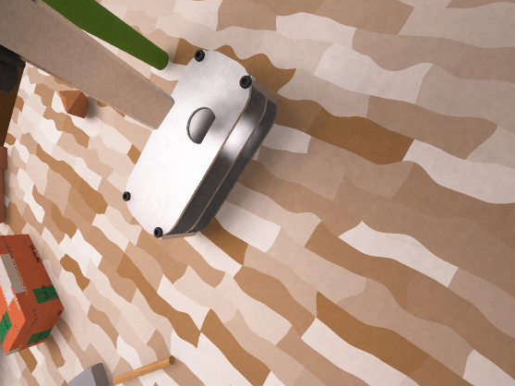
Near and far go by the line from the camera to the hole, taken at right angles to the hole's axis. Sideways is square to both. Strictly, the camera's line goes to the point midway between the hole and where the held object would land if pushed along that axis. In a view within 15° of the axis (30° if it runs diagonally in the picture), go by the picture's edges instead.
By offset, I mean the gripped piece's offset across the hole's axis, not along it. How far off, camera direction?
6 mm too far from the camera.

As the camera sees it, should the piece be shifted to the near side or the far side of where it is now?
the near side

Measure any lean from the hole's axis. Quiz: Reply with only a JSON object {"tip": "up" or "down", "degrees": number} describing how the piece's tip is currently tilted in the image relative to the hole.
{"tip": "down", "degrees": 8.0}

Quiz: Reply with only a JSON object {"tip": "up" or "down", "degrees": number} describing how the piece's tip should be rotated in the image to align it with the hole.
{"tip": "up", "degrees": 8.0}
